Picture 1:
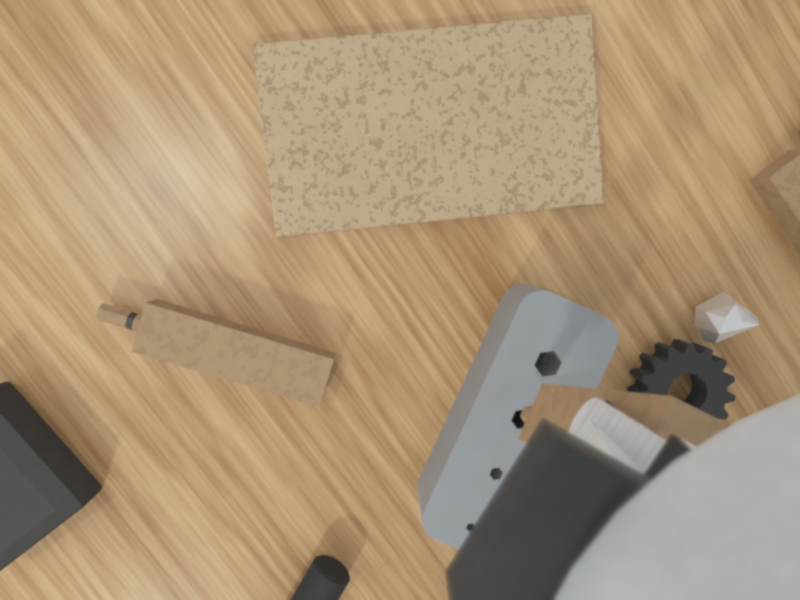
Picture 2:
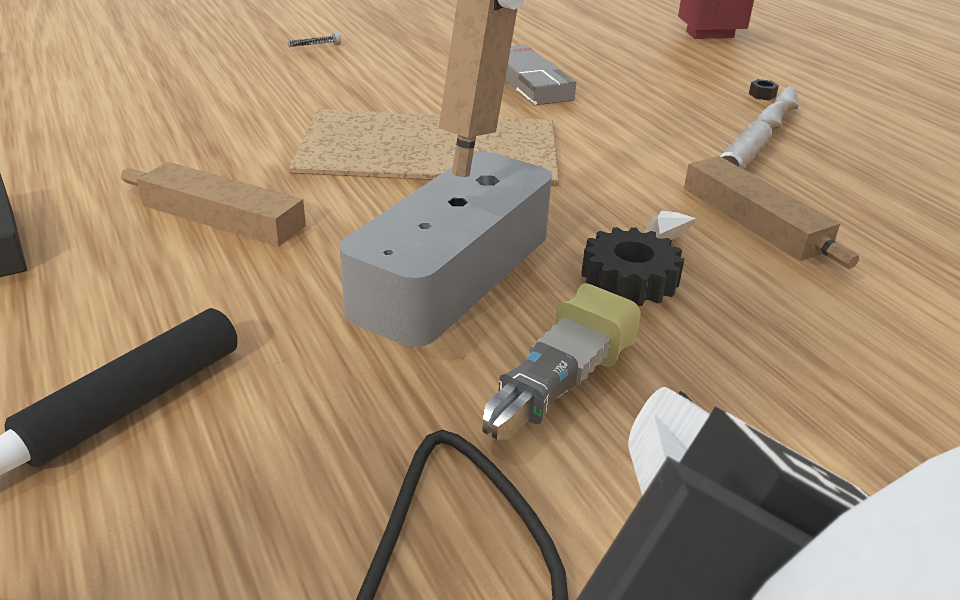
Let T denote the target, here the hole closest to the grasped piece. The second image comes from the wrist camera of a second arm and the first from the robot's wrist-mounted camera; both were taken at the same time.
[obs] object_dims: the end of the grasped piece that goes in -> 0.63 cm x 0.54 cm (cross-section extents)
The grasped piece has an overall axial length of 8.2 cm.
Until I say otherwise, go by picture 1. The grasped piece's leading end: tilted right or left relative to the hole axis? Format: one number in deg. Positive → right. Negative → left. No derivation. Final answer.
-6
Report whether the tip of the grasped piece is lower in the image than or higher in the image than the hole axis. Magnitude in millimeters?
higher, 4.1 mm
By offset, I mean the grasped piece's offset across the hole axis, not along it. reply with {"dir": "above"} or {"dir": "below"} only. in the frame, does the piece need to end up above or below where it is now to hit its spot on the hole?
{"dir": "below"}
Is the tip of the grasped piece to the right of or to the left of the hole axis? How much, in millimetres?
right, 0.2 mm
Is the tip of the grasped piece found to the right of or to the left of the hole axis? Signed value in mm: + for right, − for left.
0.2
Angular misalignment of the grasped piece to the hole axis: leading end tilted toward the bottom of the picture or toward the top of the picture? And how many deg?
down, 12 deg
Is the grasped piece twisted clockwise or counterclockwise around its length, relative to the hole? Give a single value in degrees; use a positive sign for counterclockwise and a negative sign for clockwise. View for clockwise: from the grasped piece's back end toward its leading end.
-3
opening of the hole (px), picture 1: (521, 419)
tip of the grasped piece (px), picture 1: (529, 414)
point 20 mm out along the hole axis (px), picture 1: (537, 439)
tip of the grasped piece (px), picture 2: (460, 174)
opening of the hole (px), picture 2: (457, 202)
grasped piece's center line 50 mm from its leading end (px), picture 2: (484, 26)
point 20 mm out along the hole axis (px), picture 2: (459, 149)
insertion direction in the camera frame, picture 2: [-0.04, 0.82, 0.57]
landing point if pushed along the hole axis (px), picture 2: (460, 196)
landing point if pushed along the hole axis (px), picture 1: (522, 407)
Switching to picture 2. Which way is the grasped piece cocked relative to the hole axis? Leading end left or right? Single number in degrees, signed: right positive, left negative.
-7
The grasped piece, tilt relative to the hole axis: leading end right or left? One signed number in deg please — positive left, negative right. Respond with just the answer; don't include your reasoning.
7
